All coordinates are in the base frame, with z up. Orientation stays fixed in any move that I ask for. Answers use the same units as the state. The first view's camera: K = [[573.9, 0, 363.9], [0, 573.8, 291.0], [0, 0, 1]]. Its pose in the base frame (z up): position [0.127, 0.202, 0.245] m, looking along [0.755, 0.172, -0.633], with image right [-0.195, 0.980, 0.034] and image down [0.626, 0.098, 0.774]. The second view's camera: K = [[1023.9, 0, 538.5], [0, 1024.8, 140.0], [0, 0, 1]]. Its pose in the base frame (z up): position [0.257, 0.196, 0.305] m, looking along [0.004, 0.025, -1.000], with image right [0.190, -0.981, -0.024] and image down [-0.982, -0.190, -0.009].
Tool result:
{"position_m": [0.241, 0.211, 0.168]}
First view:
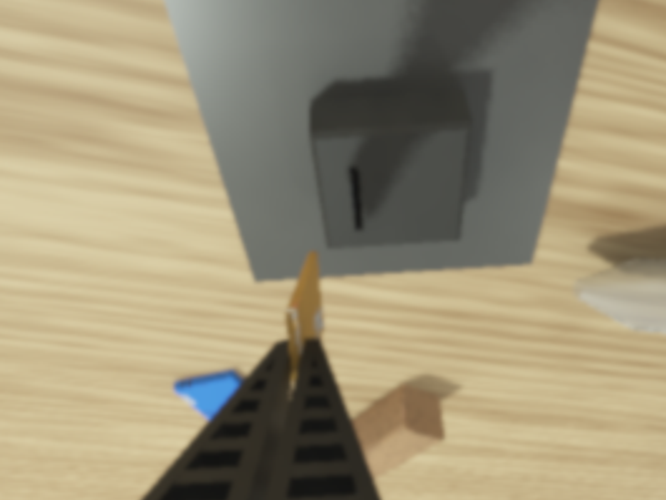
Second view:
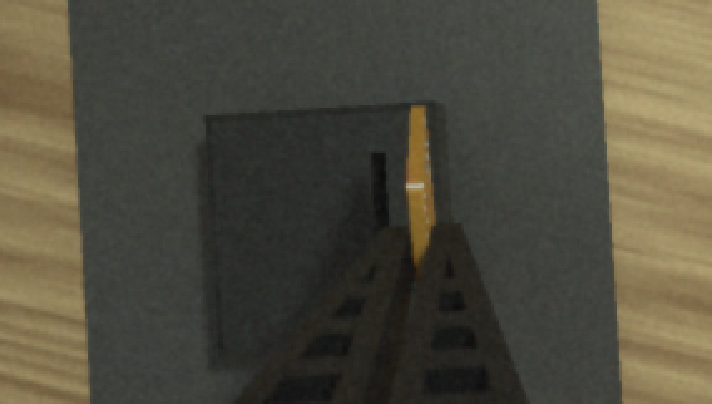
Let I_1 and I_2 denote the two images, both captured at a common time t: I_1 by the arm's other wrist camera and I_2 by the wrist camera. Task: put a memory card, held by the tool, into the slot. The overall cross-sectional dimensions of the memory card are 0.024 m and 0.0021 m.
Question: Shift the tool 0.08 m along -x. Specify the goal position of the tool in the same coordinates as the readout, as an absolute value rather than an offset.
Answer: [0.161, 0.211, 0.168]
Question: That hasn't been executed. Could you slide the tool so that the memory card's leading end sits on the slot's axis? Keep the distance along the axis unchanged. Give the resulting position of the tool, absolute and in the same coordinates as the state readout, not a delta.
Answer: [0.231, 0.221, 0.168]
